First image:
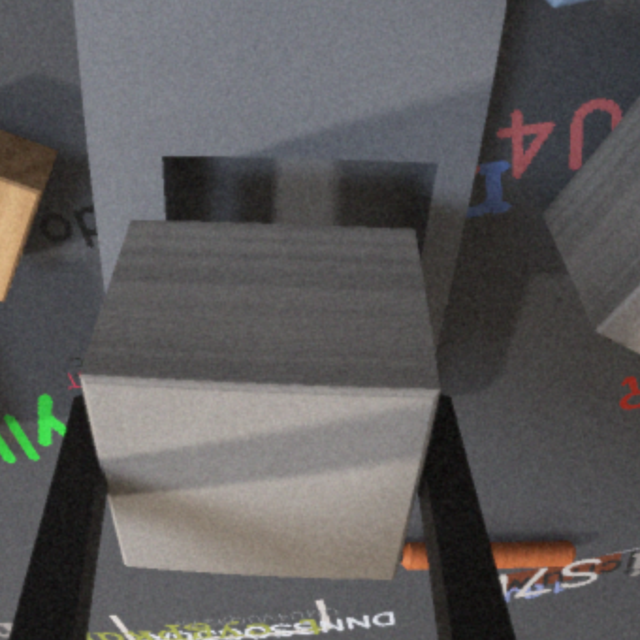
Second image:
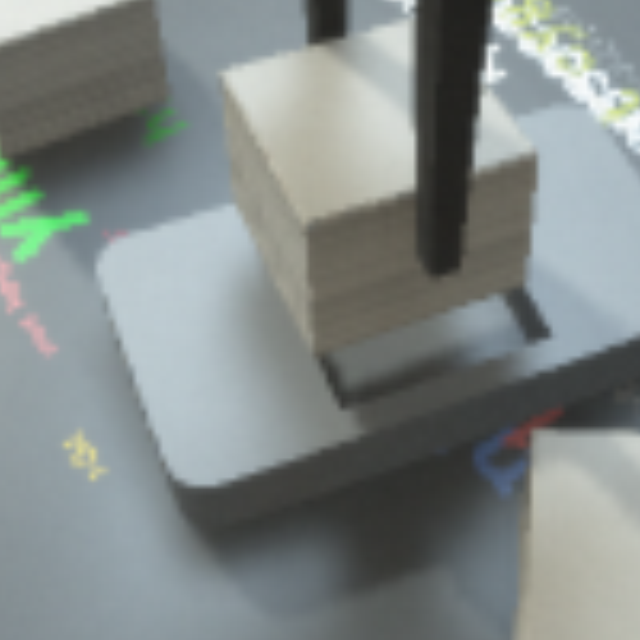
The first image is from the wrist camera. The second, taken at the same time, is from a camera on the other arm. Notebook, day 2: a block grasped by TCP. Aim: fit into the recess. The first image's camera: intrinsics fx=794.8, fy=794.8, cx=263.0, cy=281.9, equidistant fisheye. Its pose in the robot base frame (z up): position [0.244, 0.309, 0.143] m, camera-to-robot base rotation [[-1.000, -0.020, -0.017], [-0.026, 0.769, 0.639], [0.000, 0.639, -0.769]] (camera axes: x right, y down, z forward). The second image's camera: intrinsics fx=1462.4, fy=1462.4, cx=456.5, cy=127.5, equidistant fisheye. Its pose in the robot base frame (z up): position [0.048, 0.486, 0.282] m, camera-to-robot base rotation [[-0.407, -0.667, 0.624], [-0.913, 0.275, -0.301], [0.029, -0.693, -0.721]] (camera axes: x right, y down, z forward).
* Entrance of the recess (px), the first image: (294, 267)

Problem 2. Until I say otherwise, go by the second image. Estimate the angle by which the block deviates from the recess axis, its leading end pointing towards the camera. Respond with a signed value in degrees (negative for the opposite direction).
+4

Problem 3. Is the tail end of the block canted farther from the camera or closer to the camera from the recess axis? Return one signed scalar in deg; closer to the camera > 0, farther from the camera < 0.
-4

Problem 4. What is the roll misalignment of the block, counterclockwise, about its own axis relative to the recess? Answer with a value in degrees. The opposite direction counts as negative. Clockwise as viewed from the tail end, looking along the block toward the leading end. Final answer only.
+1
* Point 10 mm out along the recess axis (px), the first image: (296, 300)
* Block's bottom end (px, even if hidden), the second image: (375, 244)

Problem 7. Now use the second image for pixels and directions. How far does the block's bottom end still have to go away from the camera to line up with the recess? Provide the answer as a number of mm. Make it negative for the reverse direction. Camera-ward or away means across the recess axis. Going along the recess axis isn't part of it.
-2
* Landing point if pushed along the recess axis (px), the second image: (376, 280)
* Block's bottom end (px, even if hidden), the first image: (271, 328)

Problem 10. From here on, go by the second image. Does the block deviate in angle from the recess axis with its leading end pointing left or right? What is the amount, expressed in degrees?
0 deg
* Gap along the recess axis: 13 mm

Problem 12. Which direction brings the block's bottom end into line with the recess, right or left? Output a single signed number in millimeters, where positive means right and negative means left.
+6

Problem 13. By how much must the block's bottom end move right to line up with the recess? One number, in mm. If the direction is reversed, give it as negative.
+6
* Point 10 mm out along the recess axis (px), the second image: (404, 260)
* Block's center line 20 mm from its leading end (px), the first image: (265, 404)
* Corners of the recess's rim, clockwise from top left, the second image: (262, 241), (461, 179), (554, 336), (341, 410)
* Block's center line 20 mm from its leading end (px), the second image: (375, 180)
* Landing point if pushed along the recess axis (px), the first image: (270, 286)
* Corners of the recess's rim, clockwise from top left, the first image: (162, 155), (438, 163), (401, 358), (174, 354)
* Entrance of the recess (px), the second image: (404, 288)

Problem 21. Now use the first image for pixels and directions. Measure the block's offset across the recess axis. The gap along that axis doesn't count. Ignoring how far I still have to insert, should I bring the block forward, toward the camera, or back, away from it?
I should bring it forward.

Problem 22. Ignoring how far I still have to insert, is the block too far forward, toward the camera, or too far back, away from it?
It's too far back.
